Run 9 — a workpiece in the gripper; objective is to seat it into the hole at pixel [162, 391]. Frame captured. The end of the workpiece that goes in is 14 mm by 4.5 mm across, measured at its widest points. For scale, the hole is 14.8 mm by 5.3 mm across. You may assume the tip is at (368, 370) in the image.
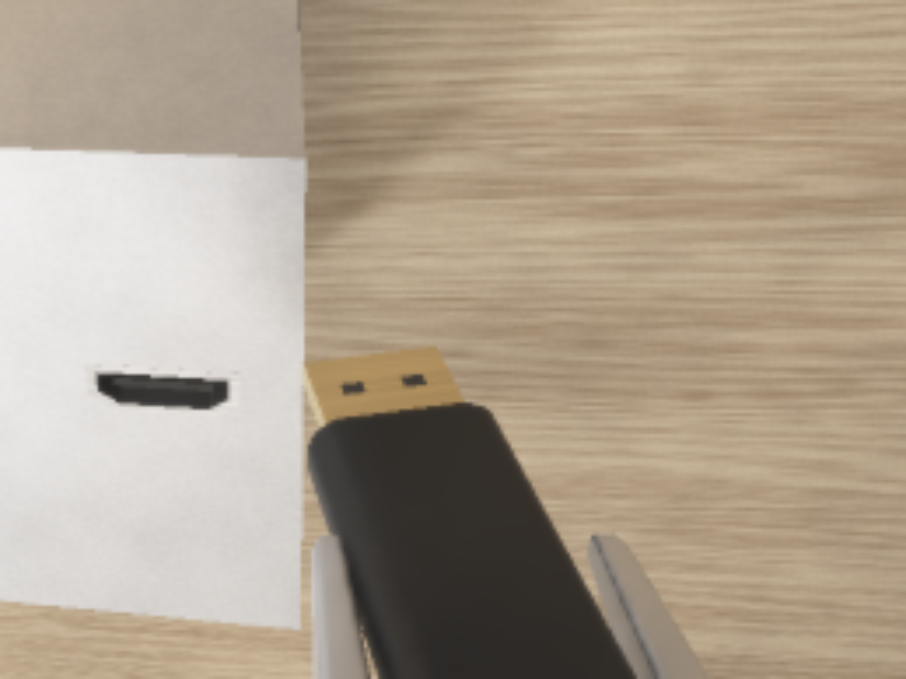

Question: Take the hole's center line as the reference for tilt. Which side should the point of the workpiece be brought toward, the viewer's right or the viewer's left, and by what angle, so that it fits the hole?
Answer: The viewer's right, 14.1°

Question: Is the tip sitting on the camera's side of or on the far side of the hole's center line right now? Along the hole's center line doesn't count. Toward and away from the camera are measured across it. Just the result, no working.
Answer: Camera's side

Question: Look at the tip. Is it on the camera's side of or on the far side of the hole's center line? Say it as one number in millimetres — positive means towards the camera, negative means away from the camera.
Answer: 8.8

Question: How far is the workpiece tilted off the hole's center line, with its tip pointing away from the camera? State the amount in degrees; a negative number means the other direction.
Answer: 9.4

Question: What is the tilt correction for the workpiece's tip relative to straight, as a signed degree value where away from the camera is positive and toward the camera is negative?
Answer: -9.4°
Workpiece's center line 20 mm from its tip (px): (444, 542)
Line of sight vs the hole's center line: 54.5°
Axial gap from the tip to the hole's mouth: 2.1 mm
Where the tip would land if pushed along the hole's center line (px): (367, 352)
